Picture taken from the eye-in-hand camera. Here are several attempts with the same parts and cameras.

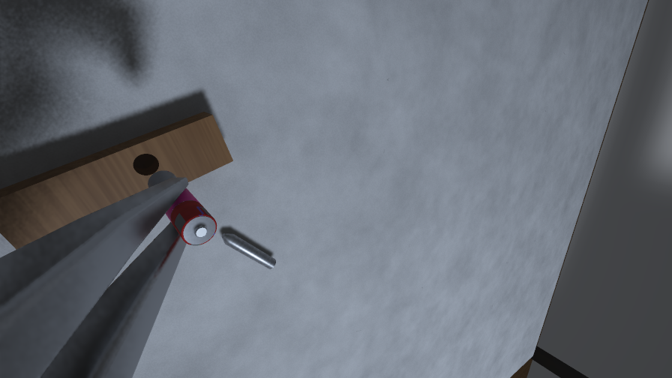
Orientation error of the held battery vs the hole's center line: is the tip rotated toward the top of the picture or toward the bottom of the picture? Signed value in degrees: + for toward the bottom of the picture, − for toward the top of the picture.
-4.6

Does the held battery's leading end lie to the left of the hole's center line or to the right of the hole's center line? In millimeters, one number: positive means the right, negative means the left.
1.0

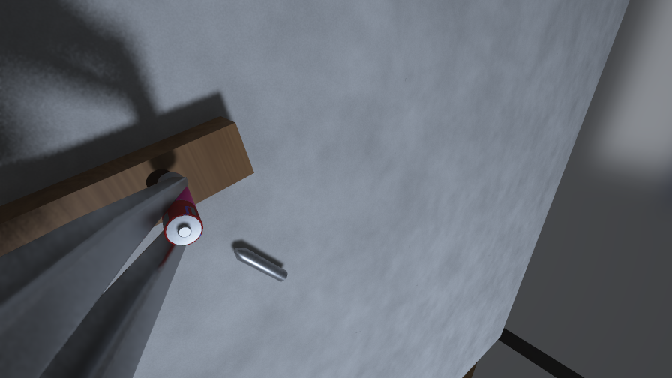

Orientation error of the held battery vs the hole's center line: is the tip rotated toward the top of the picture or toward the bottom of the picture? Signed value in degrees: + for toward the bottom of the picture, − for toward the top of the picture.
4.0

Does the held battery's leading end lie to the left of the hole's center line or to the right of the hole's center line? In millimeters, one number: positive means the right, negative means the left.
2.0

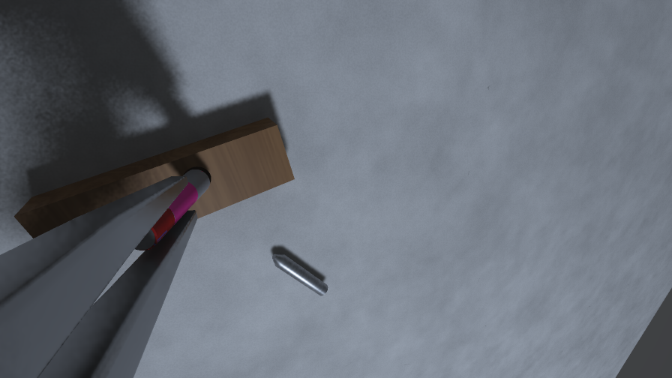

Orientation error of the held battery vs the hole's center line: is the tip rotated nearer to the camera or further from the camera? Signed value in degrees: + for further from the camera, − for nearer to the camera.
1.3

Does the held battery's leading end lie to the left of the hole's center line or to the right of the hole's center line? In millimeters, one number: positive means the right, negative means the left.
0.0

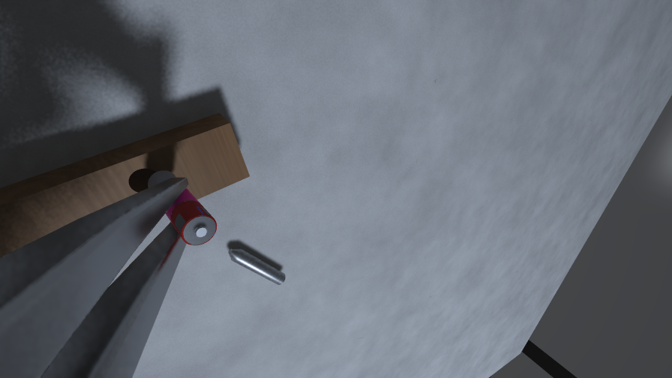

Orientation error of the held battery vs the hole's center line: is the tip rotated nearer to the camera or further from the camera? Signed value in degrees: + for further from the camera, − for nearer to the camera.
3.4

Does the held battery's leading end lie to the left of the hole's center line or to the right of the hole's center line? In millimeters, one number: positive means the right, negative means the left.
5.8

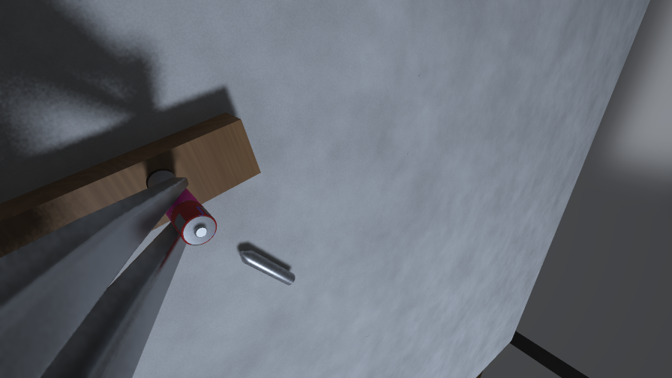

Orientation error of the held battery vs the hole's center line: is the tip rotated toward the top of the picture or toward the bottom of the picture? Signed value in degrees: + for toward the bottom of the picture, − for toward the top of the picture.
0.0

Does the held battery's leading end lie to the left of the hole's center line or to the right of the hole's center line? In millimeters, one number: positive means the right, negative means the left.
0.0

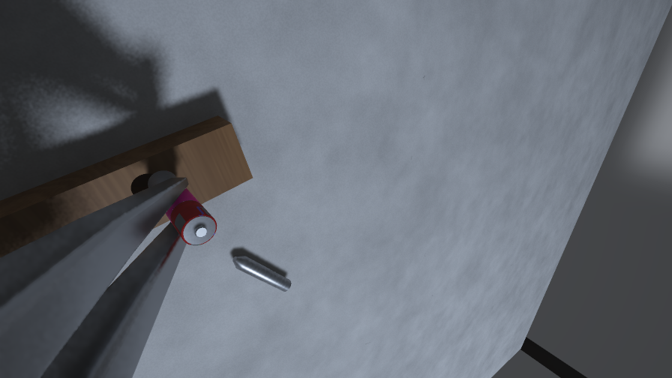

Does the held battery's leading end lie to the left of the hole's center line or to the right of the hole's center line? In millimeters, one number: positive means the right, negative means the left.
5.3
